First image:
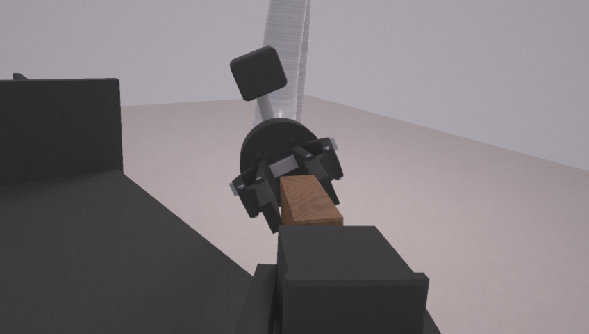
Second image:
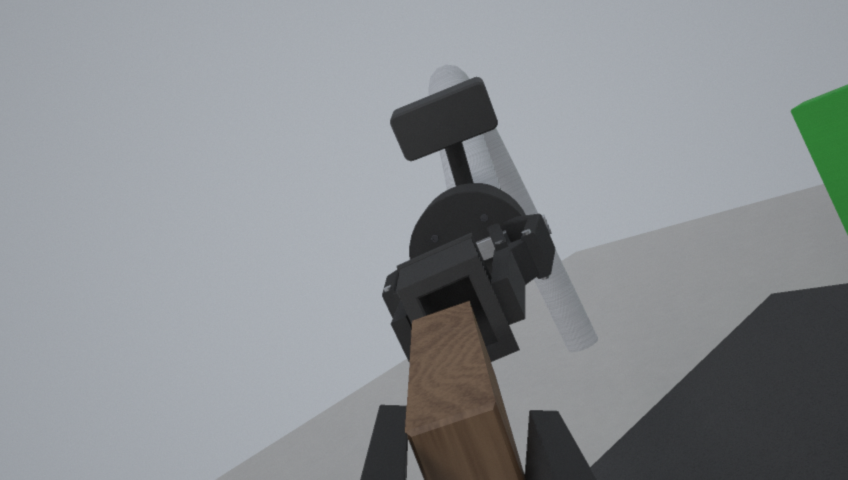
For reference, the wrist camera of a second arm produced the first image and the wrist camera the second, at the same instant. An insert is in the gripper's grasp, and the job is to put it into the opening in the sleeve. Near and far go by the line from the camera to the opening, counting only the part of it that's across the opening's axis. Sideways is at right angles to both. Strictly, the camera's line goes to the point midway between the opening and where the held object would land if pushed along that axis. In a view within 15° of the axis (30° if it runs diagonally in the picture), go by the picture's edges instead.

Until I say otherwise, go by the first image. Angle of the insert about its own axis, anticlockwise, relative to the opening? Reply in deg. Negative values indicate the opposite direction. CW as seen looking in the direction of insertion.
-5
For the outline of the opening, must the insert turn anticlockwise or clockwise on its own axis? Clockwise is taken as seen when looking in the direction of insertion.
Anticlockwise
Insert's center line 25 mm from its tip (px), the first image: [311, 232]
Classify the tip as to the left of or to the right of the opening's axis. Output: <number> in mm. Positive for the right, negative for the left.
+3
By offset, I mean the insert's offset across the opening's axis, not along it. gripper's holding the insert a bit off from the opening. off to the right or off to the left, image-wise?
to the right
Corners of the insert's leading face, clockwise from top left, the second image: [416, 321], [467, 304], [491, 371], [441, 388]
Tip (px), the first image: [320, 251]
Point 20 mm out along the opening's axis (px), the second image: [461, 335]
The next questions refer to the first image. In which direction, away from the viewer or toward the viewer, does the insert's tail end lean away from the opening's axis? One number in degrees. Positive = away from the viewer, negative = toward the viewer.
0
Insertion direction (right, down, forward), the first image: [0.11, 0.22, -0.97]
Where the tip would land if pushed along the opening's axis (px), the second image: [451, 324]
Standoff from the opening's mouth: 28 mm
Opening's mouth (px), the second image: [458, 320]
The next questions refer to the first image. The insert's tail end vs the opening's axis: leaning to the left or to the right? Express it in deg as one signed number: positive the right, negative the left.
0
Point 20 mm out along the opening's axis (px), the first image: [315, 258]
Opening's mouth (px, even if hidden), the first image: [323, 280]
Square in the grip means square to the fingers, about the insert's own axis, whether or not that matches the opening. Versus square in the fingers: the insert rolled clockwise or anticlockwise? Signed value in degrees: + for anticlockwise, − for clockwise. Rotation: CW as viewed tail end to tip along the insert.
+22
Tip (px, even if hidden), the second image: [454, 346]
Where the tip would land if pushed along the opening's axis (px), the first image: [332, 280]
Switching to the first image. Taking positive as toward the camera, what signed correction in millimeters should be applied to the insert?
+2 mm
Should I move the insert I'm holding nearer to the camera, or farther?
I should move it nearer.
